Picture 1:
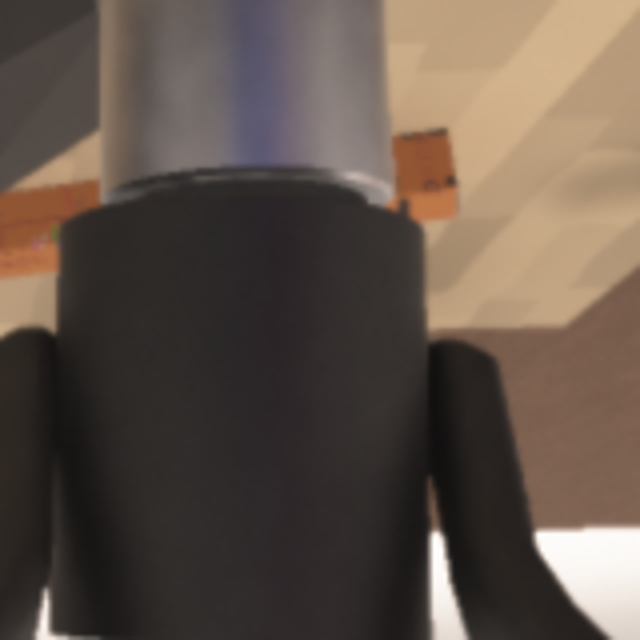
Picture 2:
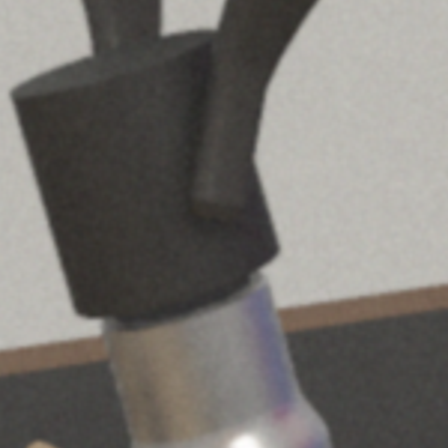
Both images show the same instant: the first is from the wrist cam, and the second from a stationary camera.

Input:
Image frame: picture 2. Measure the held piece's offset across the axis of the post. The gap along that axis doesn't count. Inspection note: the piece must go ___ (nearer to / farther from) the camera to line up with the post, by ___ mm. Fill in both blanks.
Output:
Nearer to, 0.7 mm
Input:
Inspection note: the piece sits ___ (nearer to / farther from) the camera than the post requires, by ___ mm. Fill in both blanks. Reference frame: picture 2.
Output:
Farther from, 0.7 mm
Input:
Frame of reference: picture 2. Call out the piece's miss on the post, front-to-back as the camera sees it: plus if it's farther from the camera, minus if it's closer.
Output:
+0.7 mm
